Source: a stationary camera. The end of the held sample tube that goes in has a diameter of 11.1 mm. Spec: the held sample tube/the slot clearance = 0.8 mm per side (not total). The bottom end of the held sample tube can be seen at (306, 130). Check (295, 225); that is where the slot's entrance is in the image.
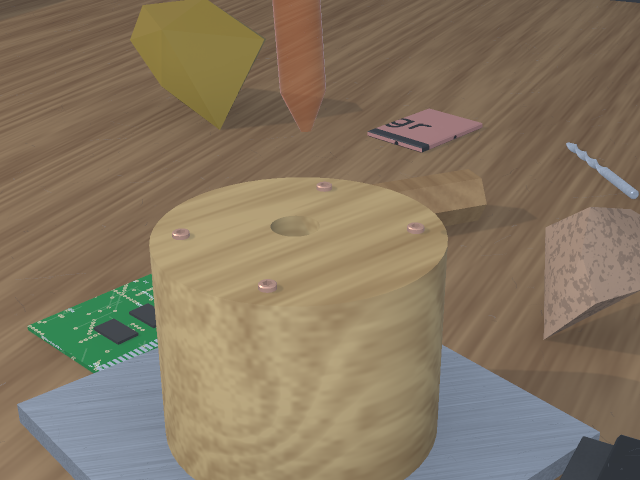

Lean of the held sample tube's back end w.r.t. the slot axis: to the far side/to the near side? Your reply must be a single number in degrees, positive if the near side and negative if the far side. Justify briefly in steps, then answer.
Lower end at (306, 130)
20 mm back along its center line: (299, 49)
If it were straight, that would be at (305, 49)
The difference has a component of 0.6 px to the far side
At about 1.12 px/mm, that's 0.6 / 1.12 = 0.5 mm
Its back end leans asin(0.5 / 20) = 1° that way, so its lower end points to the near side
So: -1
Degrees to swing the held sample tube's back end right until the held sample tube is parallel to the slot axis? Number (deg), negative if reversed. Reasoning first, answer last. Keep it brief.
Lower end at (306, 130)
20 mm back along its center line: (299, 49)
If it were straight, that would be at (305, 49)
The difference has a component of 5.1 px left
At about 4.27 px/mm, that's 5.1 / 4.27 = 1.2 mm
Its back end leans asin(1.2 / 20) = 3° that way, so its lower end points right
So: 3
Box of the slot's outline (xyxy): [270, 215, 319, 236]
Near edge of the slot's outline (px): (295, 236)
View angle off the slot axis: 65 deg
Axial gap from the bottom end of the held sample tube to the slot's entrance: 25.7 mm
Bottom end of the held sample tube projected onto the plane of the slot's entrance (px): (307, 226)
